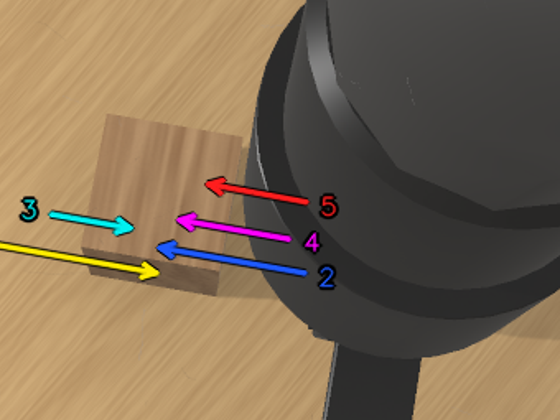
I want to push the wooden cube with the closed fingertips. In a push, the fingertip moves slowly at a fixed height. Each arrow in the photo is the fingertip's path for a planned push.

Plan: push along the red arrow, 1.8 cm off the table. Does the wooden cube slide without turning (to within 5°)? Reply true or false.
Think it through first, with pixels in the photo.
The push goes from (306, 202) to (208, 184).
In the photo, it goes mostly left.
The center of mass is at (163, 208).
The push's line passes above the center of mass.
Pushing left, above the center of mass, turns it counterclockwise.
Answer: false
